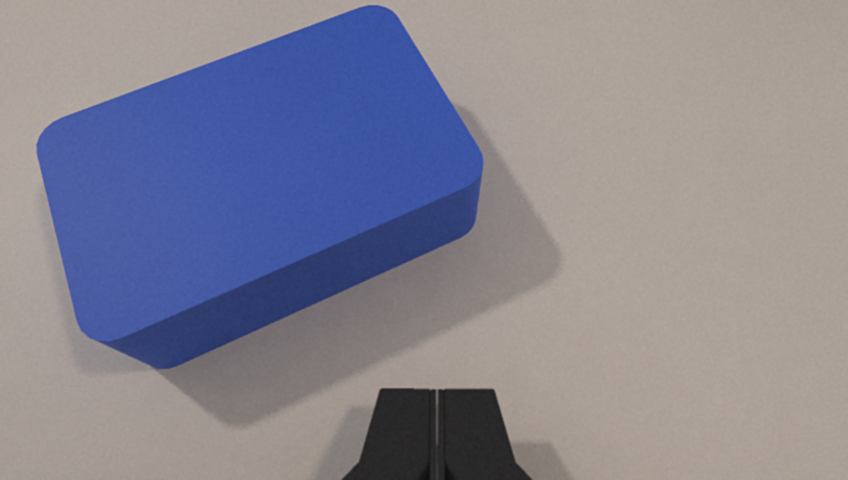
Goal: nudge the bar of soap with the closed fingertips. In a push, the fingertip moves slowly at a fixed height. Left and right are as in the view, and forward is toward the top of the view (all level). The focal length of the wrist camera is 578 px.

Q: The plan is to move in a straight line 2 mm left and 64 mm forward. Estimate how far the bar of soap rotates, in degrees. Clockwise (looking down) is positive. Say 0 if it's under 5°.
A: -31
